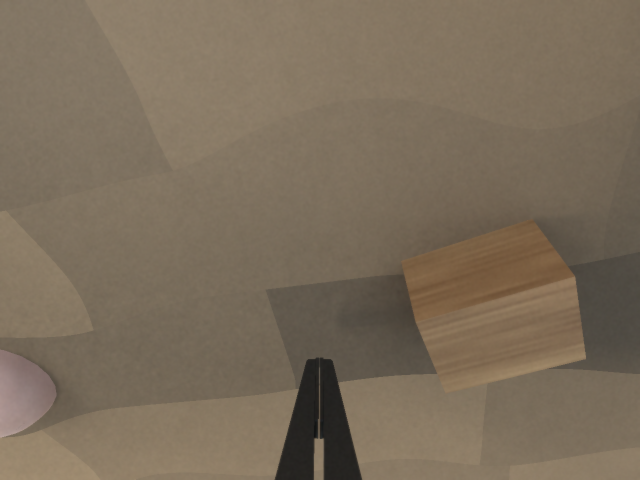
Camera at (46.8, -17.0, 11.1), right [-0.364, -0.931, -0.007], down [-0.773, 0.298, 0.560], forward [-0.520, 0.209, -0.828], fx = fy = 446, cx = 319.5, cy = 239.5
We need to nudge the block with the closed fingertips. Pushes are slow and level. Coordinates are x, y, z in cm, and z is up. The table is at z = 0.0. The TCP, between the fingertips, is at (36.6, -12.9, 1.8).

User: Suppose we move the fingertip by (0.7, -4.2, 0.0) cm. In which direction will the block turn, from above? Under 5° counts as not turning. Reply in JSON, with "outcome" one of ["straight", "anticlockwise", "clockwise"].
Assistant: {"outcome": "clockwise"}

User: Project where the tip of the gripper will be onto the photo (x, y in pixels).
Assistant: (448, 315)

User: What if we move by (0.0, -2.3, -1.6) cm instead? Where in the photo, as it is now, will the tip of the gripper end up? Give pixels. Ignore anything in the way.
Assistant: (385, 309)

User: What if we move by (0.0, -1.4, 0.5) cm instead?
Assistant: (365, 367)

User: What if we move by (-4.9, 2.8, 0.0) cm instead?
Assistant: (297, 464)
